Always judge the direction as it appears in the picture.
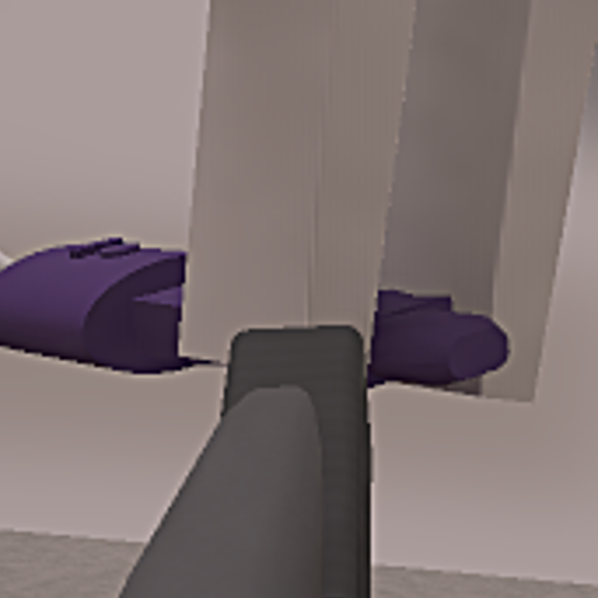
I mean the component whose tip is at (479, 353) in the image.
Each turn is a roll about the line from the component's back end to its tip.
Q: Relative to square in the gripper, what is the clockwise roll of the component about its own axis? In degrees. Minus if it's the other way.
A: -20

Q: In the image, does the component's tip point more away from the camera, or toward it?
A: Toward

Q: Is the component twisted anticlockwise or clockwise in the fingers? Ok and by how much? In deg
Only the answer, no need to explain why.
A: Anticlockwise, 20°
